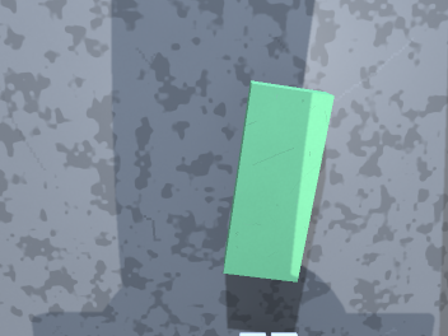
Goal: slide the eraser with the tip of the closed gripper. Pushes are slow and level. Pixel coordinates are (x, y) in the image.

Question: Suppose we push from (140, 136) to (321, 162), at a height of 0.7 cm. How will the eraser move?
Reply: It slides, and turns clockwise by about 45° (seen from above).
